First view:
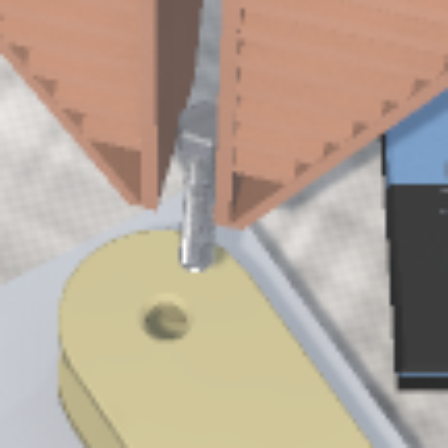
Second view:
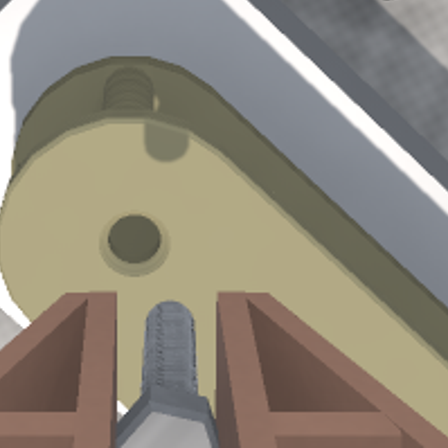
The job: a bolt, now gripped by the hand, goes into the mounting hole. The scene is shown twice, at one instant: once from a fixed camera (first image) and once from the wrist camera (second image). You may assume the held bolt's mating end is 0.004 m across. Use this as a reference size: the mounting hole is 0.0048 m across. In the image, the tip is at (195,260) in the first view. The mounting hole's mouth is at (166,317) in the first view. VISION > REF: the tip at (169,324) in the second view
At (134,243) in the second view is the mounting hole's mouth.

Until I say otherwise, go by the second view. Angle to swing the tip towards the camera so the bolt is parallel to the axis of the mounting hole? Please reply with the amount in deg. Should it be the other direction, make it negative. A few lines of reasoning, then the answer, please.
If it were straight, the bolt would be seen about 33° from end-on
It's seen about 20° from end-on
Its back end leans 33 - 20 = 13° nearer to the camera, so its tip points further from the camera
Final answer: +13
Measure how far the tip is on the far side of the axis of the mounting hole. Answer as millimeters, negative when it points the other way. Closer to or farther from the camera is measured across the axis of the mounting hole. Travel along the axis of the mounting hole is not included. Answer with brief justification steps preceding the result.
The second view: tip at (169,324), mounting hole at (134,243)
The first view: tip at (195,260), mounting hole at (166,317)
Let g be the gap along the axis, d the offset away from the second view's camera, and s the offset to the right in the second view
s ≈ 2.9 mm
In the second view it looks 6.0 mm out along the axis: 0.49 g + 0.87 d - 0.02 s = 6.0
In the first view it looks 6.6 mm out along the axis: 0.49 g - 0.86 d - 0.14 s = 6.6
Solving: g = 13.3 mm, d = -0.5 mm
Final answer: -0.5
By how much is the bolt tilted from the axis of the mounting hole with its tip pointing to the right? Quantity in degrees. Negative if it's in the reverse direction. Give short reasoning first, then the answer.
Tip at (169,324)
10 mm back along its center line: (169,378)
If it were straight, that would be at (173,408)
The difference has a component of 3.6 px to the left
At about 14.18 px/mm, that's 3.6 / 14.18 = 0.3 mm
Its back end leans asin(0.3 / 10) = 2° that way, so its tip points to the right
Final answer: +2
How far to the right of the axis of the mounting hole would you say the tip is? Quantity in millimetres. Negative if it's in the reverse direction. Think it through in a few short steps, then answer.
Tip at (169,324), mounting hole at (134,243)
Gap along the axis ≈ 13.3 mm
Pushed straight in, it lands at (166,238)
Its miss has a component of 31.7 px to the right
Scale that way ≈ 11.06 px/mm
Offset = 31.7 / 11.06 = 2.9 mm
Final answer: +2.9
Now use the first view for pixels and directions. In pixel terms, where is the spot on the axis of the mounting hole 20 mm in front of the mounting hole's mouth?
(172,228)
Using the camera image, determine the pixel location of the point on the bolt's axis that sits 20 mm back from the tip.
(206,133)
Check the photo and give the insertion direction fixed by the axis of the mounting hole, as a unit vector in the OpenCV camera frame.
[-0.05, 0.46, 0.89]
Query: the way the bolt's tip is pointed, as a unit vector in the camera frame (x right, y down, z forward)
[-0.07, 0.64, 0.76]
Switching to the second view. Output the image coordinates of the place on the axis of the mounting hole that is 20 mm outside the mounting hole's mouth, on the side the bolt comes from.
(133,385)
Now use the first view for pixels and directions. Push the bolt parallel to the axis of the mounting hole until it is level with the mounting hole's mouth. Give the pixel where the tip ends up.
(191,318)
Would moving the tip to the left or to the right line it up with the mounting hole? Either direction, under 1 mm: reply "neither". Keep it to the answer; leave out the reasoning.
left
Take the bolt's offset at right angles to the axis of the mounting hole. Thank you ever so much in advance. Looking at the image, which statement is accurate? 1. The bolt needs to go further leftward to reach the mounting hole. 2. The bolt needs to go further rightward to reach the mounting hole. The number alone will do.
1
